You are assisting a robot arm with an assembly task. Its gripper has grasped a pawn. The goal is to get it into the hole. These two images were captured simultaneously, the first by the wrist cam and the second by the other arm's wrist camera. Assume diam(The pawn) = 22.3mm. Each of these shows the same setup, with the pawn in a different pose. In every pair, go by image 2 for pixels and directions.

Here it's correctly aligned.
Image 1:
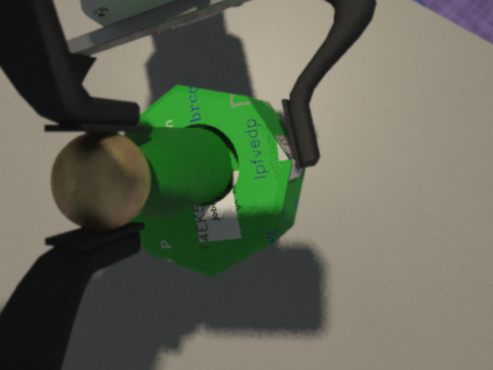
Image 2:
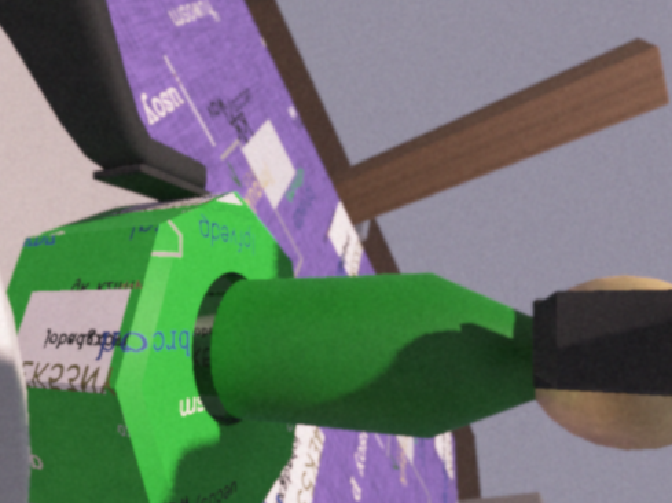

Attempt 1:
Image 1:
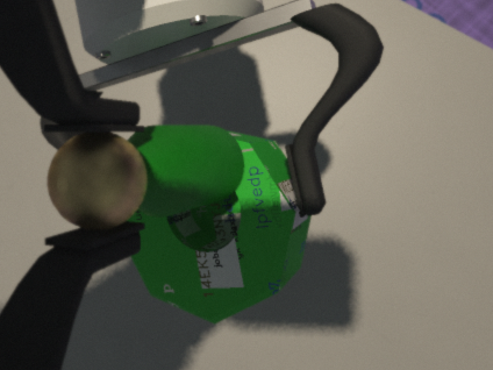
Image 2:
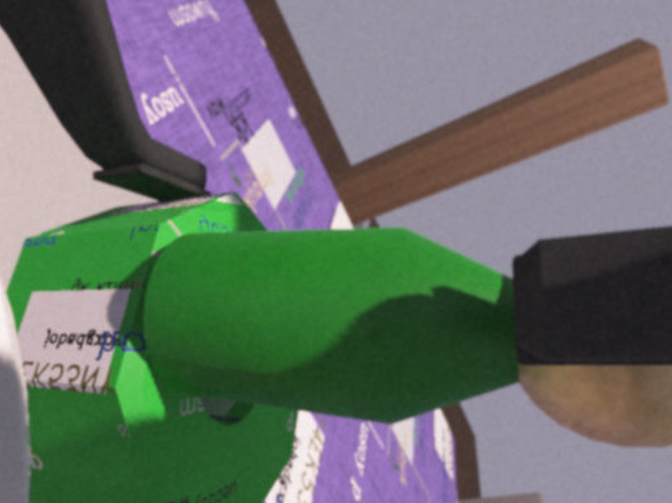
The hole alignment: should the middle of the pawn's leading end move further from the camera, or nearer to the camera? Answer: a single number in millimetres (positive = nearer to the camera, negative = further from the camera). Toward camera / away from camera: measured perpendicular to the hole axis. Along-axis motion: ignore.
-14

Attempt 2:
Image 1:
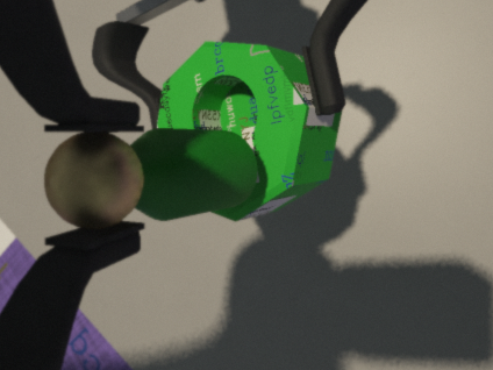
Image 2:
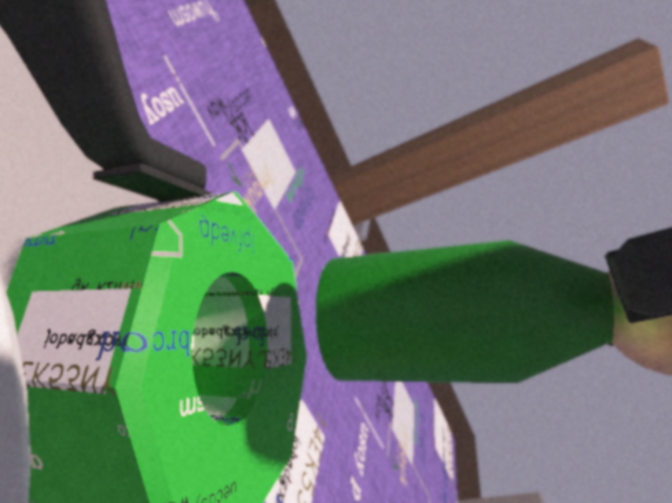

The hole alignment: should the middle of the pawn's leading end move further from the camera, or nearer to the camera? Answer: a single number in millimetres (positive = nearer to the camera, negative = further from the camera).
+18

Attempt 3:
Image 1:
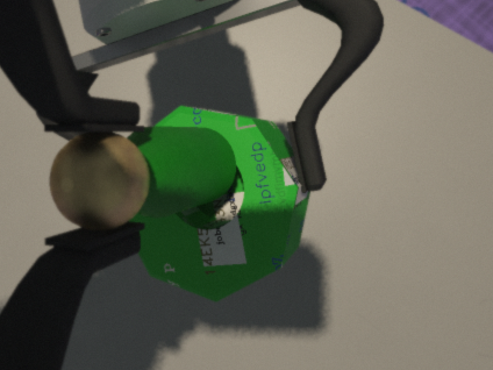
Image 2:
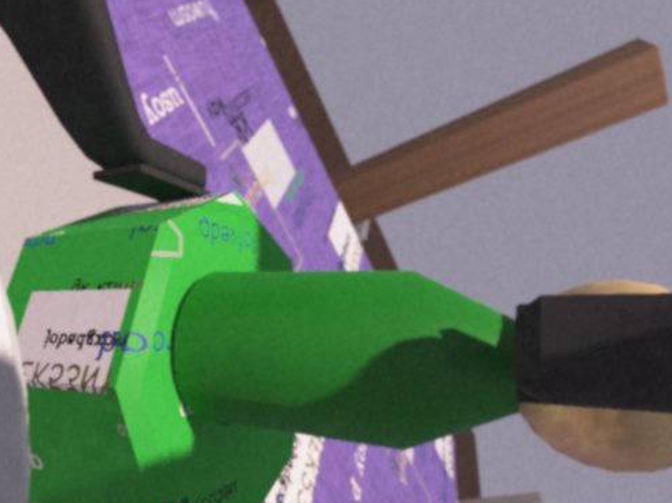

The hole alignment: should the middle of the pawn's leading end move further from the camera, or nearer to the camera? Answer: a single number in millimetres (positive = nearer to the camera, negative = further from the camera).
-7

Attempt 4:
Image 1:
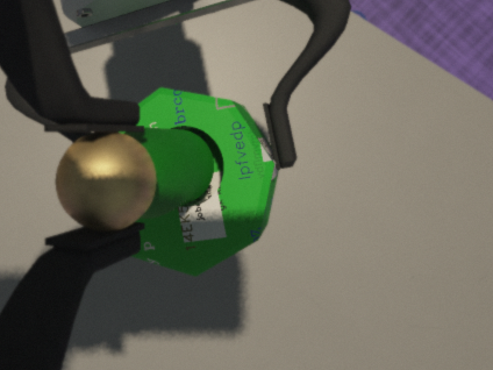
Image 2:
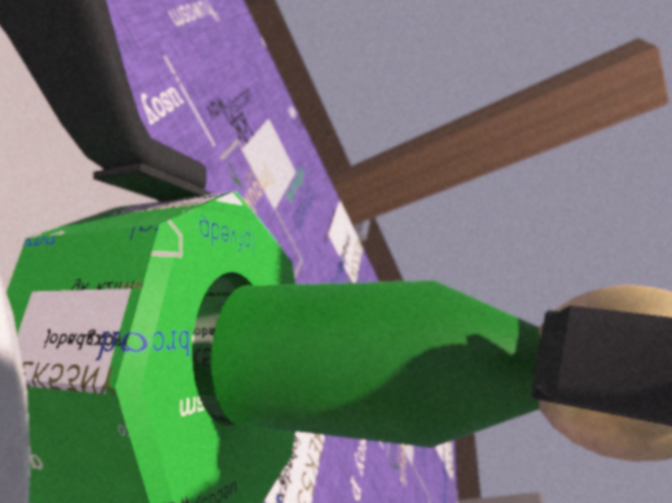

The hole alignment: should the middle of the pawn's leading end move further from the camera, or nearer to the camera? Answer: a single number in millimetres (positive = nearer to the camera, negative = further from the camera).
0

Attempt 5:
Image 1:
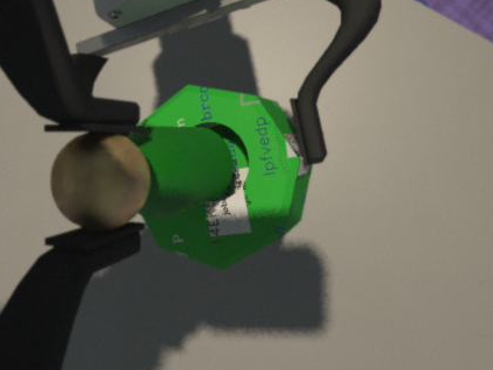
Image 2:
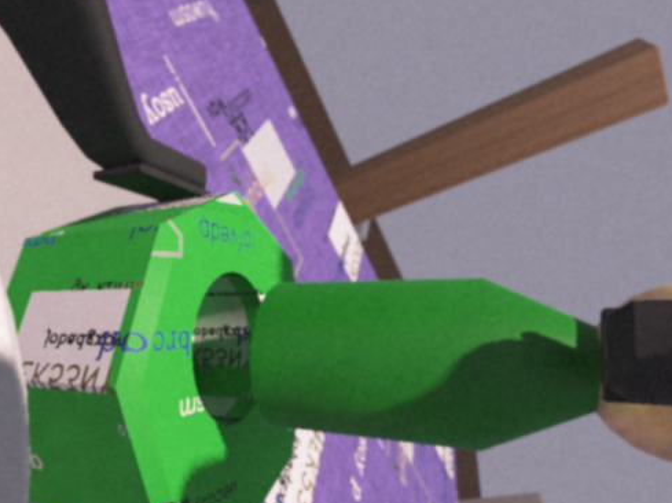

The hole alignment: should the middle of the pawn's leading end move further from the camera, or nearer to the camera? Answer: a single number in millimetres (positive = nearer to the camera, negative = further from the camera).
0
